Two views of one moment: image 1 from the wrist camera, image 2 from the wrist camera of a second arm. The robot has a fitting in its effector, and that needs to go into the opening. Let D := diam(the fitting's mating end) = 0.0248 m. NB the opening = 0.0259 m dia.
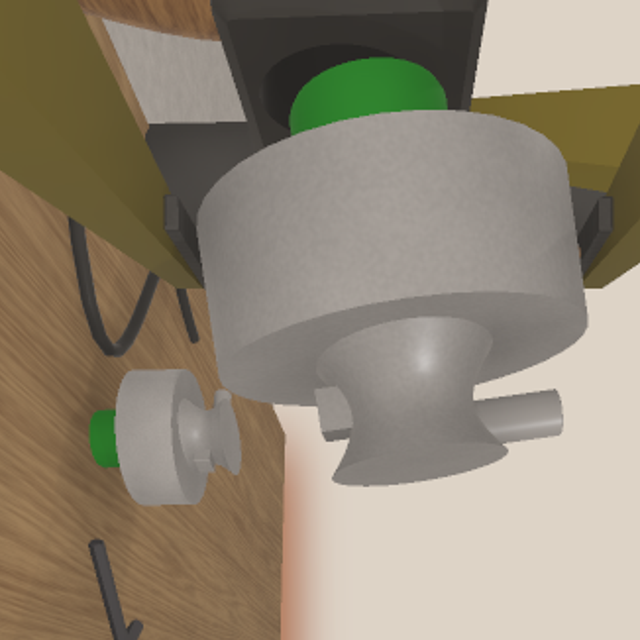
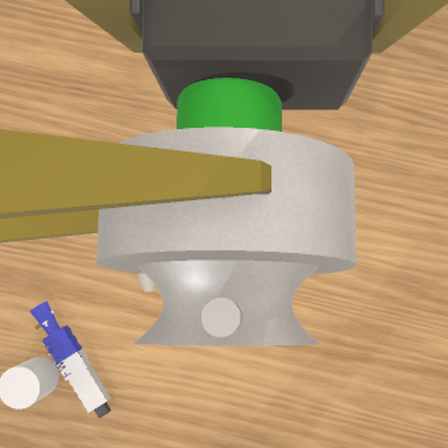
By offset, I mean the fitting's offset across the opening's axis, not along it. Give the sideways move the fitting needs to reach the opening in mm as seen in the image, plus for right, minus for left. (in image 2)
+3.2 mm
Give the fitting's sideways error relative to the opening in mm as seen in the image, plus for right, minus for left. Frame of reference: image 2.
-3.2 mm
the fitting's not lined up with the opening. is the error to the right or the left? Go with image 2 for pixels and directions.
to the left
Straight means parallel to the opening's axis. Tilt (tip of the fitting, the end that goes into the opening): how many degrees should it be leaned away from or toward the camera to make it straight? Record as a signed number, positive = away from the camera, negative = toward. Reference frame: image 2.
-5°
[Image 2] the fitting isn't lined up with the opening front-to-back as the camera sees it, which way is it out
forward, toward the camera
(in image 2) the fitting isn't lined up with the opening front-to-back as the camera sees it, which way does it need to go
back, away from the camera
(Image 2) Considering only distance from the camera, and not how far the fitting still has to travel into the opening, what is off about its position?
It is too close to the camera
